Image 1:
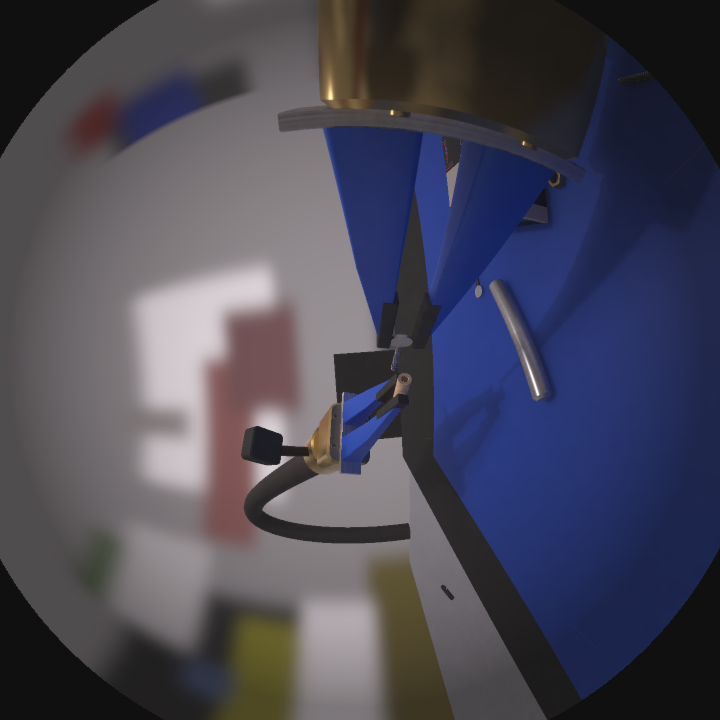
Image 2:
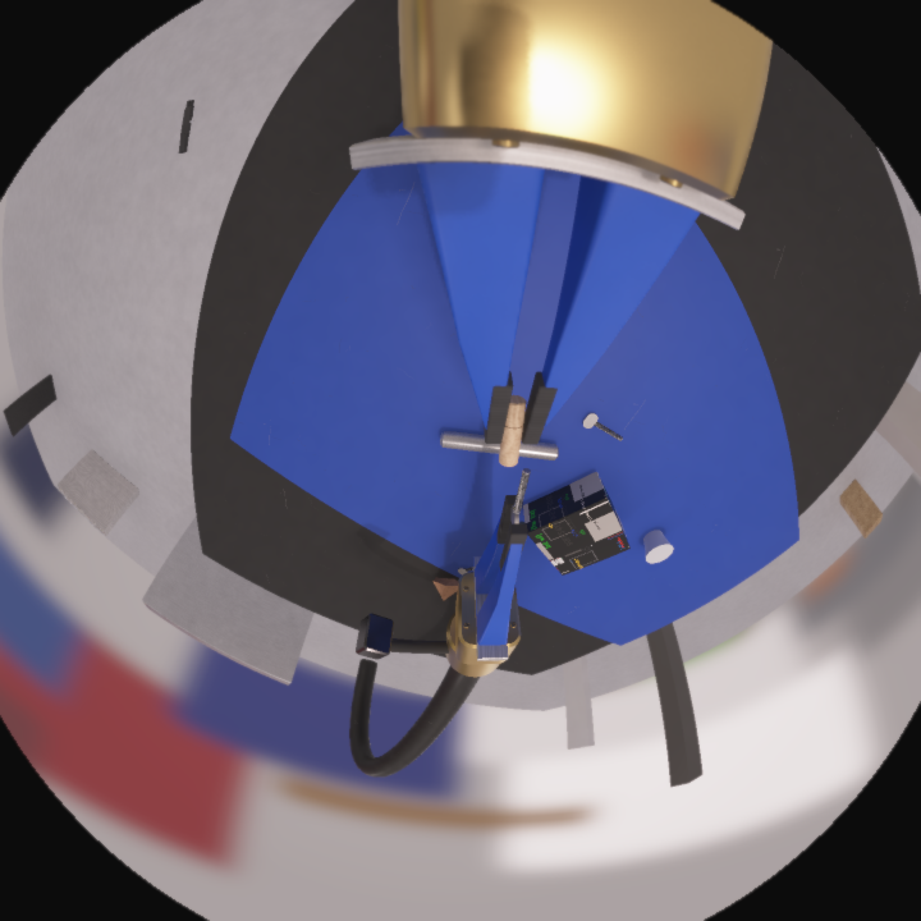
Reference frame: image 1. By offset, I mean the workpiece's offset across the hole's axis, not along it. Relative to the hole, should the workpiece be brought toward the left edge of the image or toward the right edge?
It should be brought toward the right edge.
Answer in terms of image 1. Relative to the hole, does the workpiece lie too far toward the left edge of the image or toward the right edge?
It lies too far toward the left edge.
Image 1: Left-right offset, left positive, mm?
9 mm
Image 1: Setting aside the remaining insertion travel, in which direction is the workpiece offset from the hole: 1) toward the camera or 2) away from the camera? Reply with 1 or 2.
2
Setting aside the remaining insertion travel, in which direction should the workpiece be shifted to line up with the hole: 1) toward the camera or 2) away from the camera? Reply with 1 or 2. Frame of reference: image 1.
1
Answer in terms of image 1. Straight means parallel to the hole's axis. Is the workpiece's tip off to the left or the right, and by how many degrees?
The left, 2°
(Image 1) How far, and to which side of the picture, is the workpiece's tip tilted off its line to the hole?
2° to the left
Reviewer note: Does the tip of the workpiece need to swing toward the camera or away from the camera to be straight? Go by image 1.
The tip needs to swing 2° toward the camera.
